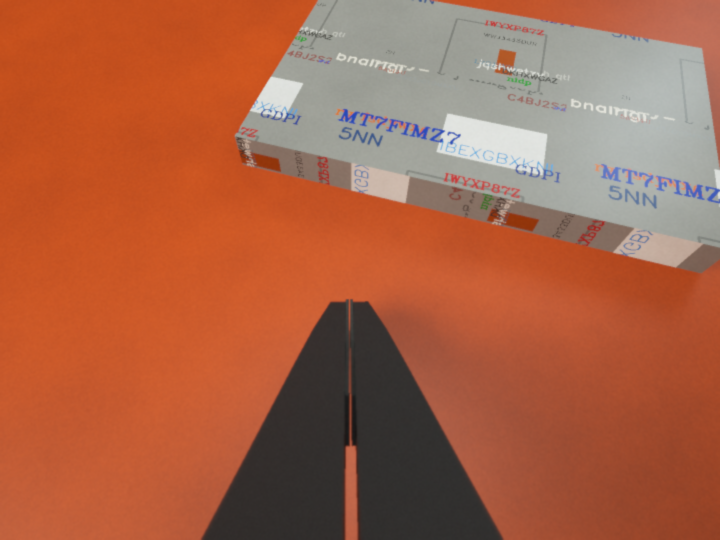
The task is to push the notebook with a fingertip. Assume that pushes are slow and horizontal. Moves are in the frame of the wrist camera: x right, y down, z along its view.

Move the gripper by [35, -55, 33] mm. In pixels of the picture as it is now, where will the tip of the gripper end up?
[463, 132]

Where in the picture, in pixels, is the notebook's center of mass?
[483, 103]

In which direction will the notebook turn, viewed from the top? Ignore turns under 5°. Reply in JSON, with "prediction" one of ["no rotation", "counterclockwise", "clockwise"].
{"prediction": "no rotation"}
